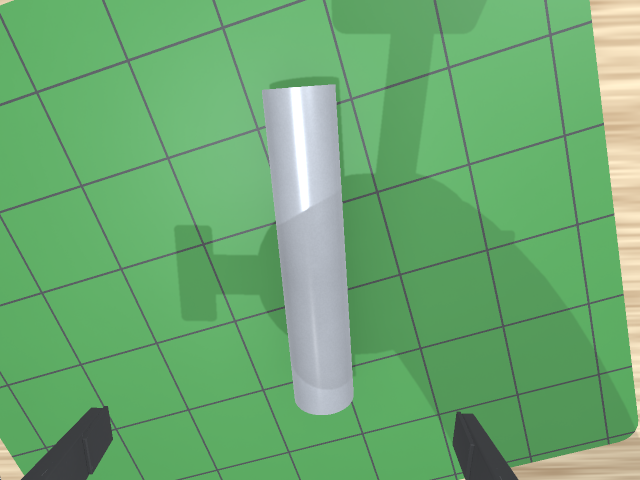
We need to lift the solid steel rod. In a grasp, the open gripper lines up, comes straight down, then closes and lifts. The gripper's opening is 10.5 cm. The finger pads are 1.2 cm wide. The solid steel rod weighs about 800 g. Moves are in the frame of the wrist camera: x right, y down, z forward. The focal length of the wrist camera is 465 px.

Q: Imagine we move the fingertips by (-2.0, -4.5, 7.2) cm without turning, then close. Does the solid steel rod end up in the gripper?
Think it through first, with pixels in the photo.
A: Open fingertips: (139, 264) and (366, 268)
Their height above the table: 1.4 cm
Way in: clear.
The fingers overlap it by 1.6 cm from their tips.
Width at the pads: 2.9 cm
Once gripped, the pads press on it head-on.
Weight: about 800 g
Center of mass: (312, 258), 0.5 cm horizontally from the middle of where it's gripped
The pads can hold that.
Answer: Yes.

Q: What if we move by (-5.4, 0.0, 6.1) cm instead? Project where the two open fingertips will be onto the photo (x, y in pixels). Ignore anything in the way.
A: (48, 368) and (289, 371)

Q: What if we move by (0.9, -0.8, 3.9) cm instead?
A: (180, 361) and (449, 365)
